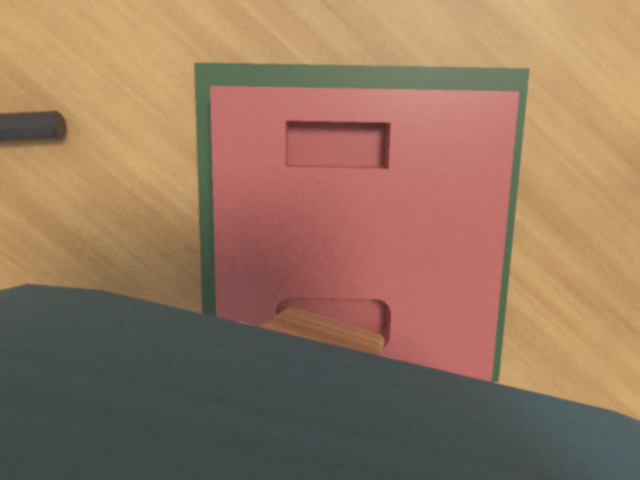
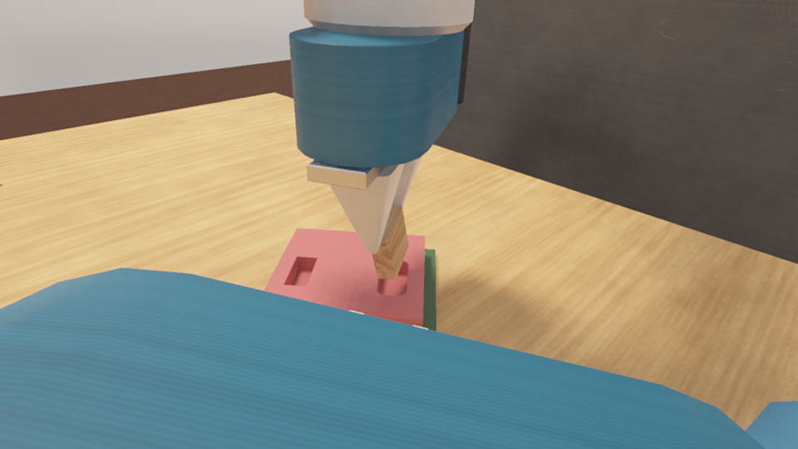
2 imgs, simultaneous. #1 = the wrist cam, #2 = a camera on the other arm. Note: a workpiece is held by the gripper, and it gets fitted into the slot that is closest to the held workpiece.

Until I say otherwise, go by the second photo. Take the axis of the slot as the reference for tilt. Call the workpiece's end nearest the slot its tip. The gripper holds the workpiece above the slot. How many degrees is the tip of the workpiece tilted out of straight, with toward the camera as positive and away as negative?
-11°
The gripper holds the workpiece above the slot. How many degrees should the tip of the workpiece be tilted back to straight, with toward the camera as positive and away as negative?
+11°
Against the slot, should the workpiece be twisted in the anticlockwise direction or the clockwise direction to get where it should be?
anticlockwise
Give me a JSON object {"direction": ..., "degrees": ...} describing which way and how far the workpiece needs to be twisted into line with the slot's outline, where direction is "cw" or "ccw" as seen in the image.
{"direction": "ccw", "degrees": 13}
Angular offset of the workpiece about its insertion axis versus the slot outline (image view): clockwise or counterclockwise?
clockwise
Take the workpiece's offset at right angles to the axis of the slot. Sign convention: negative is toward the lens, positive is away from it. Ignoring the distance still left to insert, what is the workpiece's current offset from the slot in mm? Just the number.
-0.9
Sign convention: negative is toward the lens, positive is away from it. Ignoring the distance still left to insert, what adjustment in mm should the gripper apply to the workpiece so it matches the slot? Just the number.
0.9
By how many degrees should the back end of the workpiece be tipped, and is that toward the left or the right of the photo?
10°, toward the right.
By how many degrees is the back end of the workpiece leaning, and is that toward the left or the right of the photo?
10°, toward the left.
